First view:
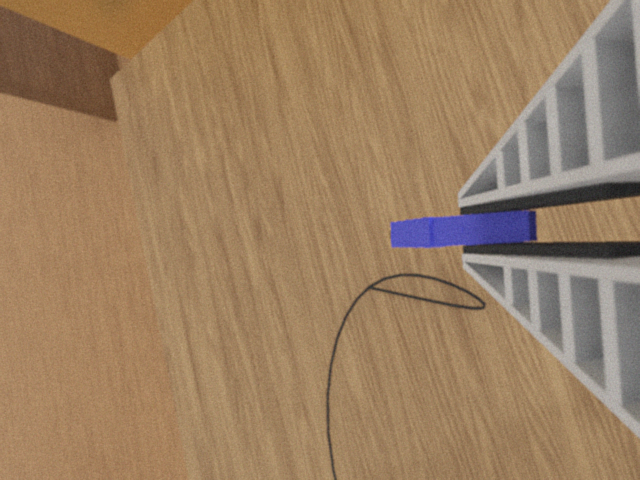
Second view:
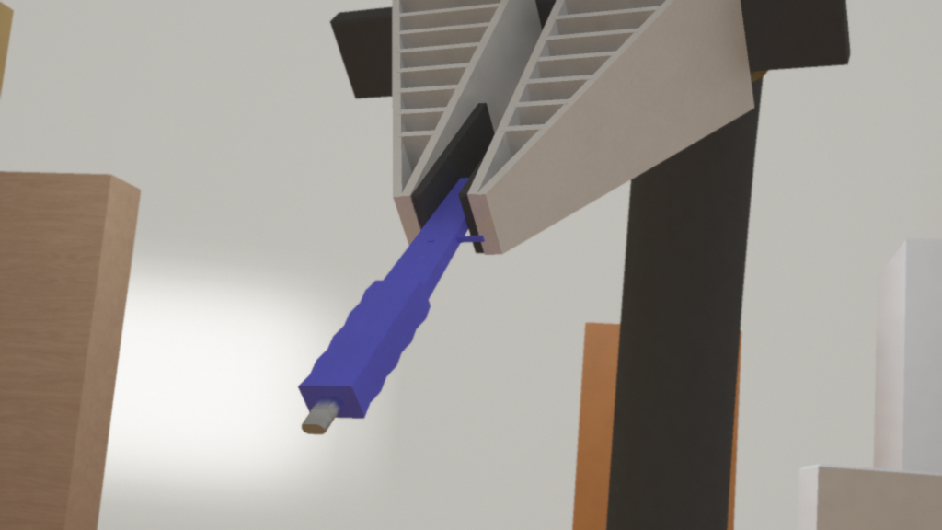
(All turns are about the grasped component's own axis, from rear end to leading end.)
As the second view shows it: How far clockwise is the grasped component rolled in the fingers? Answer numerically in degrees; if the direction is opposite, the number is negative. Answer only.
-2
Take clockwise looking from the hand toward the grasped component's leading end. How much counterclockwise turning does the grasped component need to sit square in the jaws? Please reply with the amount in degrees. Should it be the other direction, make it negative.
+2
